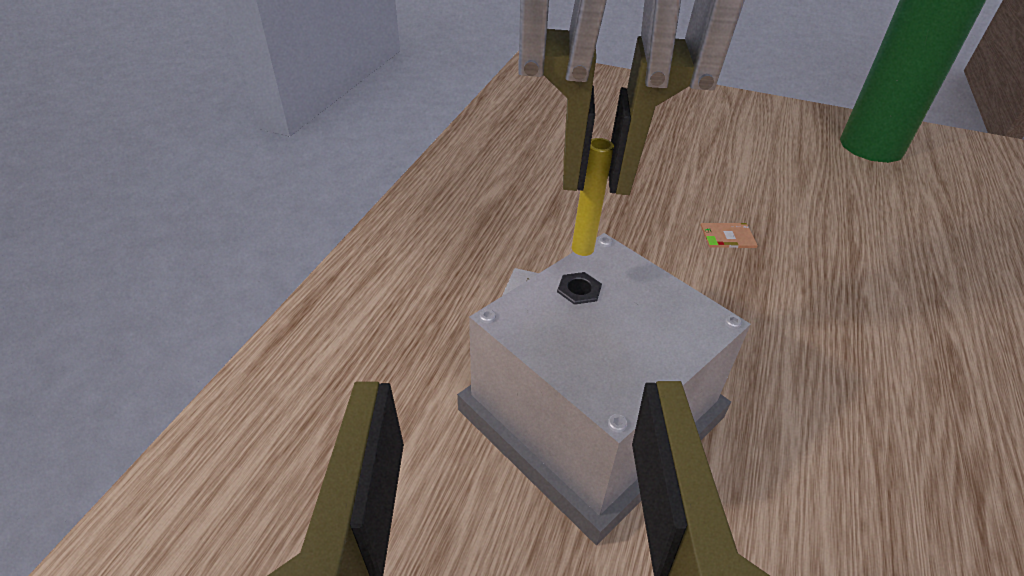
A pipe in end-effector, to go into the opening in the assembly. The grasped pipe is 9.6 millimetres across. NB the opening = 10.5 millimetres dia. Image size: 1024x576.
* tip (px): [582, 248]
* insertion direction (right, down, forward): [-0.02, 0.73, 0.69]
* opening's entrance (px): [579, 286]
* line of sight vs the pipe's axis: 51 deg
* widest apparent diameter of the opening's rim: 24 px
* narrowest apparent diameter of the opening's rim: 16 px
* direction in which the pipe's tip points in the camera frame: [-0.05, 0.72, 0.69]
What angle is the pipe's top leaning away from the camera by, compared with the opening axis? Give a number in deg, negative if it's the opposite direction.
0
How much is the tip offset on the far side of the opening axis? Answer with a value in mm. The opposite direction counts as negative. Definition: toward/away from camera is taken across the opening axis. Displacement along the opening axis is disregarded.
0
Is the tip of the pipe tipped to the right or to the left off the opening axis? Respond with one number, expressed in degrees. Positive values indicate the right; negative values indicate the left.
-1
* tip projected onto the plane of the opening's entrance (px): [577, 286]
